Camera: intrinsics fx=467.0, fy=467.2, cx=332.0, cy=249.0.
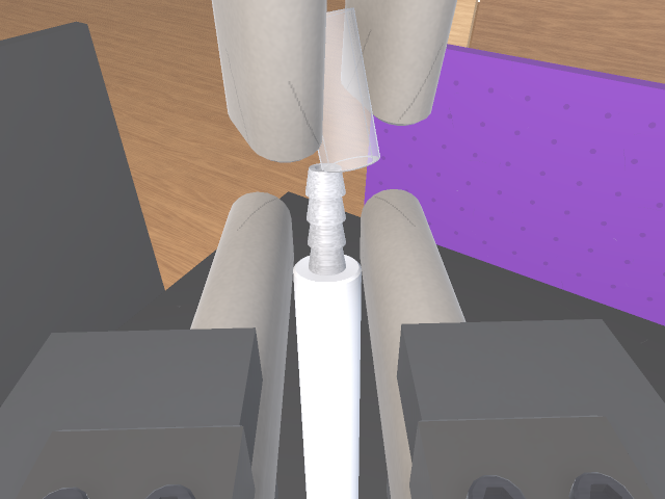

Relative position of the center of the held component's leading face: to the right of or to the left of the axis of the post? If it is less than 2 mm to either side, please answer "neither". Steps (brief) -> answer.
Leading end at (351, 163), post at (324, 167)
Gap along the axis ≈ 1.3 mm
Pushed straight on, it lands at (351, 170)
Its miss has a component of 26.1 px to the right
Scale that way ≈ 5.0 px/mm
Offset = 26.1 / 5.0 = 5.2 mm
Answer: Right
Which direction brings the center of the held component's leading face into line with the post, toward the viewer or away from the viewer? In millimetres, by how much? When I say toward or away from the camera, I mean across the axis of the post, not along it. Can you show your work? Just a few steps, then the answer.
Leading end at (351, 163), post at (324, 167)
Gap along the axis ≈ 1.3 mm
Pushed straight on, it lands at (351, 170)
Its miss has a component of 3.0 px toward the viewer
Scale that way ≈ 1.42 px/mm
Offset = 3.0 / 1.42 = 2.1 mm
Answer: 2.1 mm away
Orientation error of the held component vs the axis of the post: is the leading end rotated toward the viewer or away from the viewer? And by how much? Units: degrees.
3° toward
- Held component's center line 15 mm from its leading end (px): (335, 84)
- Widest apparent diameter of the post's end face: 32 px
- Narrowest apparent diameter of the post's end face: 9 px
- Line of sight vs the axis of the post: 74°
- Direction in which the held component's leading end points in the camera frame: [0.21, 0.90, 0.38]
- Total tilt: 12°
